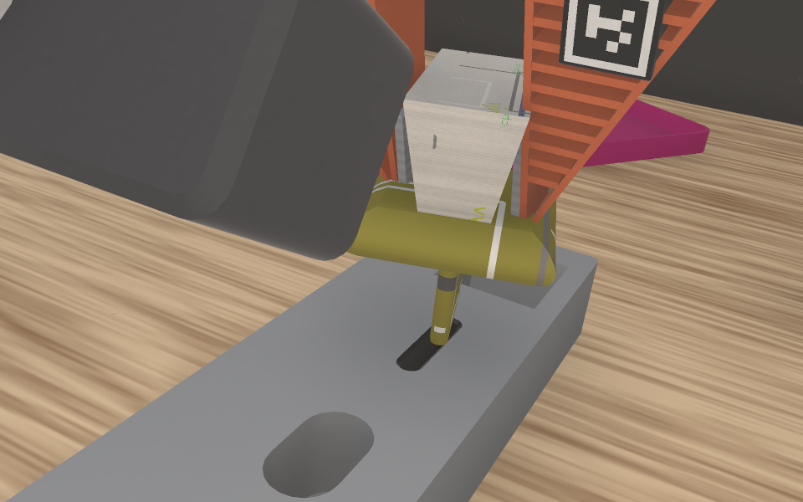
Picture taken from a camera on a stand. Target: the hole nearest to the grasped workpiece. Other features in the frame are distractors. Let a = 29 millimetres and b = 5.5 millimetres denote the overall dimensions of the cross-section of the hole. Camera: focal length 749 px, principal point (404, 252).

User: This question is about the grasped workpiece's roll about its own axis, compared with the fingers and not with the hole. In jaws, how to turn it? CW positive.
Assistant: +18°
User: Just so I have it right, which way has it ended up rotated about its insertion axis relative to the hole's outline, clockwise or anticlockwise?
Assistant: Anticlockwise
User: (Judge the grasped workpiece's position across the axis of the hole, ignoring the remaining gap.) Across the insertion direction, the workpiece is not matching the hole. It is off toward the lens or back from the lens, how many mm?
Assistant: Back from the lens, 2.3 mm.
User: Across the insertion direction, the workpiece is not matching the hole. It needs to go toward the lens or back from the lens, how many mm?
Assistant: Toward the lens, 2.3 mm.
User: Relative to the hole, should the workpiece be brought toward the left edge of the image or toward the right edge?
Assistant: It should be brought toward the left edge.
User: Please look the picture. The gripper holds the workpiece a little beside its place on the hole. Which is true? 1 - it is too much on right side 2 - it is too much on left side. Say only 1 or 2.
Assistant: 1
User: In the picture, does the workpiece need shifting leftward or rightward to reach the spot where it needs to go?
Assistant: It needs shifting leftward.
